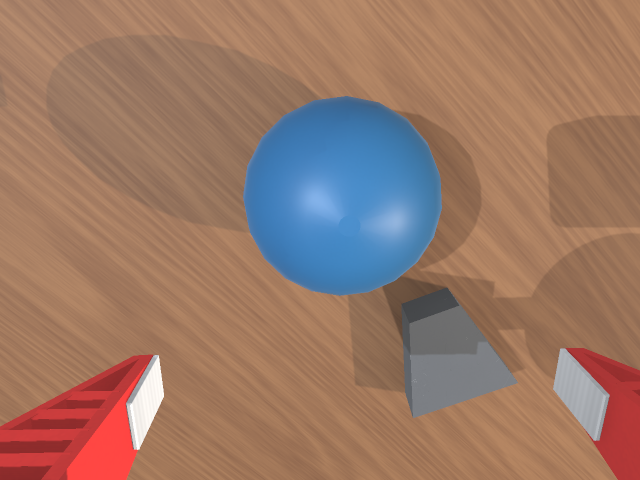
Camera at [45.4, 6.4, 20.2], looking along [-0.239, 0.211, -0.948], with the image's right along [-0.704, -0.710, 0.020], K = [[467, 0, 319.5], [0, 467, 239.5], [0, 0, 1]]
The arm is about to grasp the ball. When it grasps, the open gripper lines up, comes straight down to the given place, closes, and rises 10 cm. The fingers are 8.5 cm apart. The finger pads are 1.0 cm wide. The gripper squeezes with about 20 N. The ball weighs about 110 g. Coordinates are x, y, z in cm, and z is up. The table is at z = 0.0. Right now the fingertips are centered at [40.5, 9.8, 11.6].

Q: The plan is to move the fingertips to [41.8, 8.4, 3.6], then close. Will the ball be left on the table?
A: No

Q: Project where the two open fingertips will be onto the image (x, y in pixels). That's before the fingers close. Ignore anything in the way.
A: [223, 197] and [456, 194]

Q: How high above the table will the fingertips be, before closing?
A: 3.6 cm
